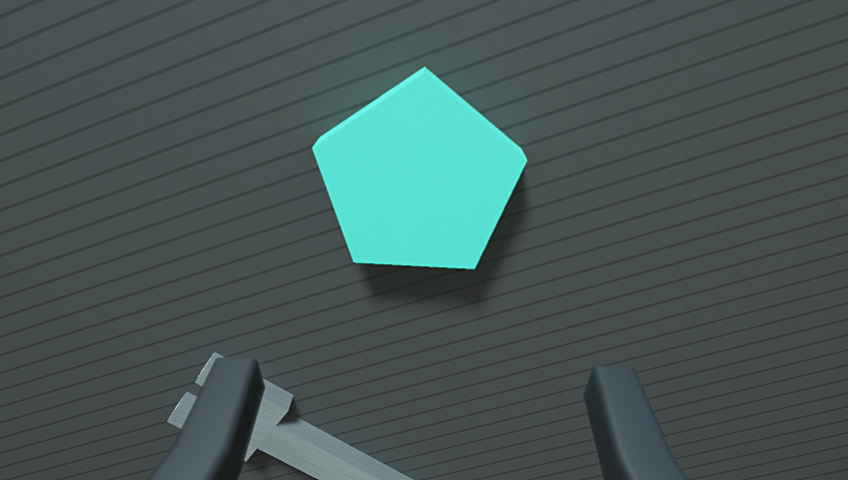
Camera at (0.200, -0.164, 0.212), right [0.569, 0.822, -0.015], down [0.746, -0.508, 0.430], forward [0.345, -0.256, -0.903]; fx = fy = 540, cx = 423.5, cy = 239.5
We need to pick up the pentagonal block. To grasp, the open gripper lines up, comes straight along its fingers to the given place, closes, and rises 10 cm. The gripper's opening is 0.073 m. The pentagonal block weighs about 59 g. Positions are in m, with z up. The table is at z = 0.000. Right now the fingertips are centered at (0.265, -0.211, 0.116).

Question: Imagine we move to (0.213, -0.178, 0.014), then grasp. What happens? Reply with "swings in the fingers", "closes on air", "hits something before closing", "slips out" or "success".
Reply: closes on air

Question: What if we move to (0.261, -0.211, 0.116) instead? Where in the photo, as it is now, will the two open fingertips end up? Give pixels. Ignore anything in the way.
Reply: (249, 362) and (579, 370)

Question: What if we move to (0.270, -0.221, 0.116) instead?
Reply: (242, 408) and (556, 416)

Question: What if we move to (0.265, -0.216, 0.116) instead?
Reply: (243, 385) and (565, 393)

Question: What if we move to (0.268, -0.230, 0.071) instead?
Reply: (263, 314) and (498, 320)

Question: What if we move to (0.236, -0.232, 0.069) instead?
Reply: (188, 237) and (436, 243)

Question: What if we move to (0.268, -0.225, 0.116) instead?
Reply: (225, 411) and (538, 418)

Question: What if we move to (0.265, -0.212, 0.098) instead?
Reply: (279, 329) and (565, 336)

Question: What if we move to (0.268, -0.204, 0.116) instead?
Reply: (295, 372) and (622, 379)
